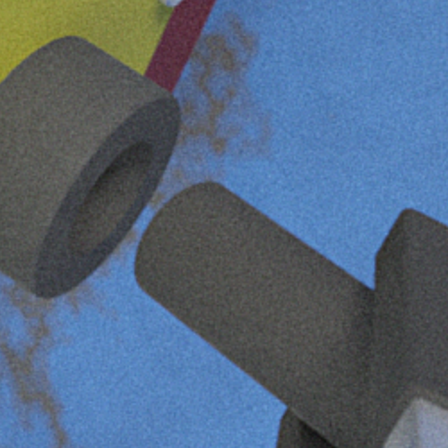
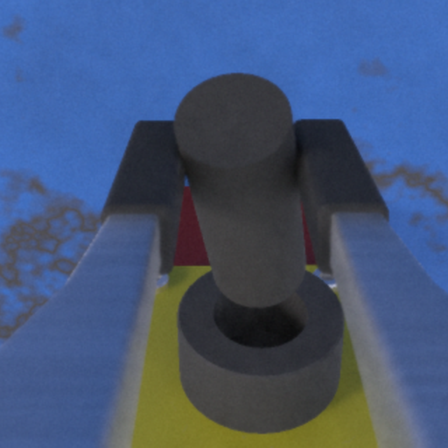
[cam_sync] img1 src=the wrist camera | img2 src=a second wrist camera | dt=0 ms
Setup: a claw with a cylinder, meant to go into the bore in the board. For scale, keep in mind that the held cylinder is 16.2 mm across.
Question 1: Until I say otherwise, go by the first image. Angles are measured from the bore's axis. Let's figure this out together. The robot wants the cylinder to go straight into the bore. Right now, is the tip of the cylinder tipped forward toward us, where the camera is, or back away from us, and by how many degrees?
Back away from us, 21 degrees.

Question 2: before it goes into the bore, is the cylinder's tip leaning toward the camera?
no

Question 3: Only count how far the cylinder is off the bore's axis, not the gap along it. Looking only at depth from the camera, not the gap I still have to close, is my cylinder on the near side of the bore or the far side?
It's on the far side.

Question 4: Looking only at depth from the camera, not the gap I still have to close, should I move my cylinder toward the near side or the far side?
Toward the near side.

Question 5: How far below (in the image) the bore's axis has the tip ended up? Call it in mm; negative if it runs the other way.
-1

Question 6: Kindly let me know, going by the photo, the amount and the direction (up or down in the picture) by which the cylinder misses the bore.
Up, 1 mm
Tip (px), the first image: [185, 240]
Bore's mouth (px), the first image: [111, 198]
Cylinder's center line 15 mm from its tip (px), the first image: [271, 303]
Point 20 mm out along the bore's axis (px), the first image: [246, 286]
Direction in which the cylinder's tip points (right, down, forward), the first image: [-0.71, -0.49, 0.50]
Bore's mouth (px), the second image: [260, 313]
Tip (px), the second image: [258, 264]
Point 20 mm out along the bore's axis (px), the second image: [262, 224]
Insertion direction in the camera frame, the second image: [0.01, 0.85, 0.53]
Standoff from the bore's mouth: 10 mm
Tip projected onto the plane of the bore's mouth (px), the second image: [258, 309]
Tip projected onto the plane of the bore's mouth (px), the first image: [116, 194]

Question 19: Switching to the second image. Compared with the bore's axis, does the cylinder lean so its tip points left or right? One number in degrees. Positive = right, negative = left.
5

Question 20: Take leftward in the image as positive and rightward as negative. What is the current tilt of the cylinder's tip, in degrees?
-5°
